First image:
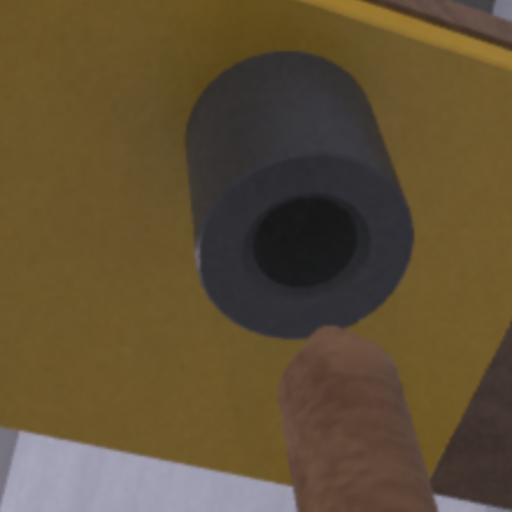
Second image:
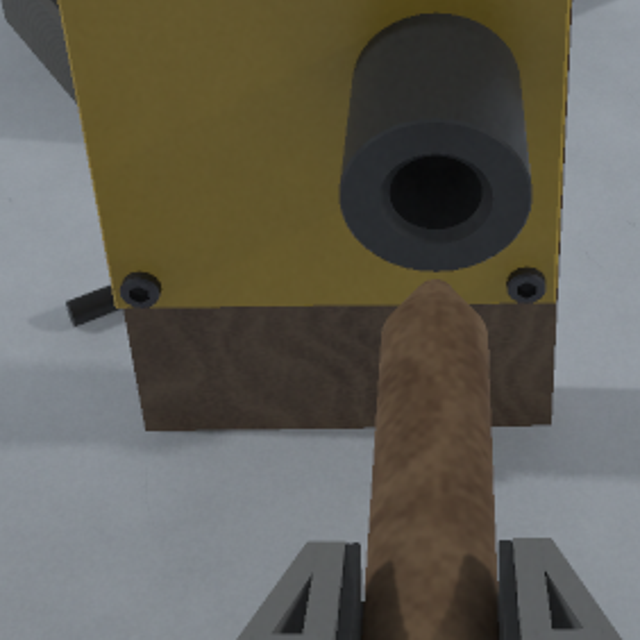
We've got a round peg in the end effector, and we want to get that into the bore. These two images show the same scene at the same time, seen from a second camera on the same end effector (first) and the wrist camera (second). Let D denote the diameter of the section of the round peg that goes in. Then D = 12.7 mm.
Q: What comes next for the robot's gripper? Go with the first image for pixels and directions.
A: It's lined up and straight, so slide it straight in.
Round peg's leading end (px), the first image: (327, 341)
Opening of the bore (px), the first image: (307, 249)
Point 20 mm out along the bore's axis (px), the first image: (330, 352)
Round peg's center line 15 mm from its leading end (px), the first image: (349, 435)
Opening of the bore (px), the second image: (435, 199)
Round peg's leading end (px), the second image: (435, 292)
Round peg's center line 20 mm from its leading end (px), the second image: (433, 420)
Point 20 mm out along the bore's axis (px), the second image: (435, 303)
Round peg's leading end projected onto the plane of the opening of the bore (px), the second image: (435, 199)
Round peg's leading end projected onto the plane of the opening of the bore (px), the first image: (306, 249)
